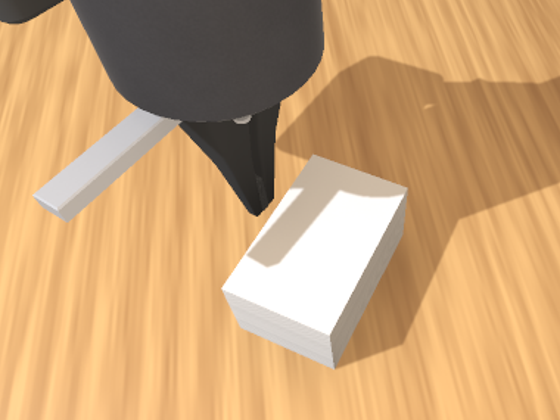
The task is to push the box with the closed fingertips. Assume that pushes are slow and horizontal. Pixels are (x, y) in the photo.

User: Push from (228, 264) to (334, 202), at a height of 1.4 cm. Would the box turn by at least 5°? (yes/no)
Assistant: yes
